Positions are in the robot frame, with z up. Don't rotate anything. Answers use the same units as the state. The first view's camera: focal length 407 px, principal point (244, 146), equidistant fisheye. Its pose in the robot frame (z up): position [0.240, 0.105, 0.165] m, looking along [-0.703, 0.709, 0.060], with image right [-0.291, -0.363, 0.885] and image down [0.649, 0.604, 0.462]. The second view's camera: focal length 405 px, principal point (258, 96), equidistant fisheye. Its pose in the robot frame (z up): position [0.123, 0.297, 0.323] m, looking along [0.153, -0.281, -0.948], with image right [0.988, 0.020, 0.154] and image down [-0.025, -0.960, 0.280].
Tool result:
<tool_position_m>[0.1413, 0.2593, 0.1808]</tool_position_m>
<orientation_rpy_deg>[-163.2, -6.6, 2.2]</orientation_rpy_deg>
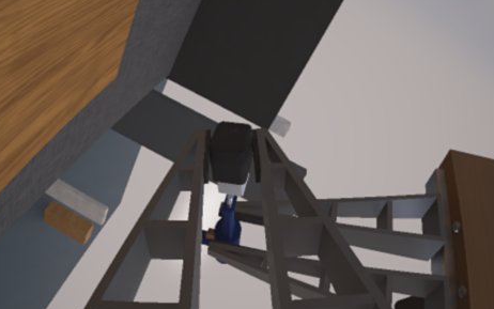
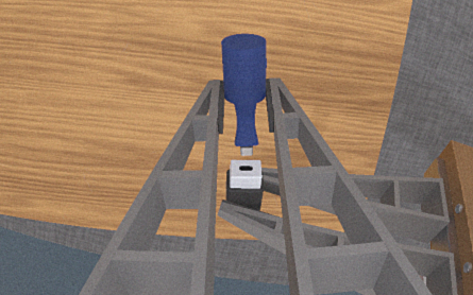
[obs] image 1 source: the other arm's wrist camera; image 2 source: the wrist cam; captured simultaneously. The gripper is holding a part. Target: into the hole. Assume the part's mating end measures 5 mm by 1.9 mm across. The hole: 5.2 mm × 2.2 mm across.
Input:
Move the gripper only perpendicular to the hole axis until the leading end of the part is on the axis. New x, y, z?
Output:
[0.1412, 0.2586, 0.1824]

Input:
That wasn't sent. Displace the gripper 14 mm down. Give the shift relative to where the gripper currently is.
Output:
[0.0000, 0.0000, -0.0140]
